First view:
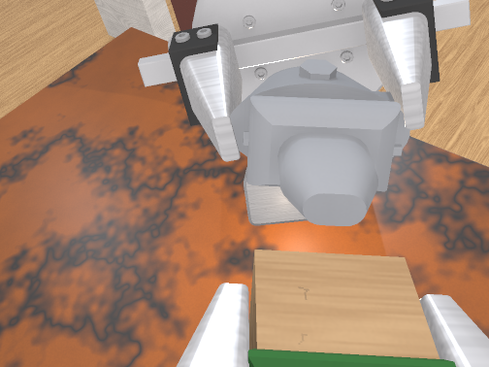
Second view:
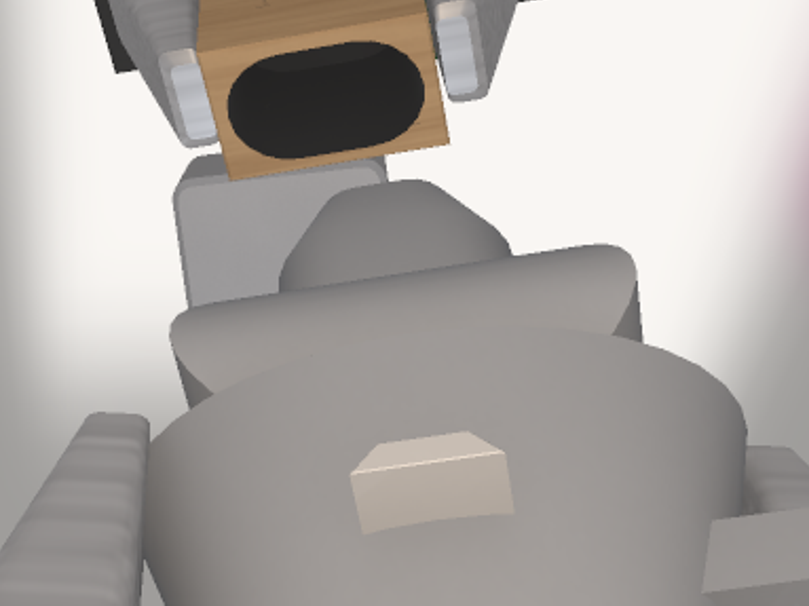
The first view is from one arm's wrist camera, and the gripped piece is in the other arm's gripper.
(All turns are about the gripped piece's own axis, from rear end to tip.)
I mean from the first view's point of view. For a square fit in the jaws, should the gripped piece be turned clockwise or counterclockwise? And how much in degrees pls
counterclockwise, 14.3°

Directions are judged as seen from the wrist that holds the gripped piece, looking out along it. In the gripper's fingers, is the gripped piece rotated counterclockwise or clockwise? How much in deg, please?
counterclockwise, 14.3°

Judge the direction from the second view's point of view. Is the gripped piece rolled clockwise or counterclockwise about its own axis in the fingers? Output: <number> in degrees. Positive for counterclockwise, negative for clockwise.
+14.3
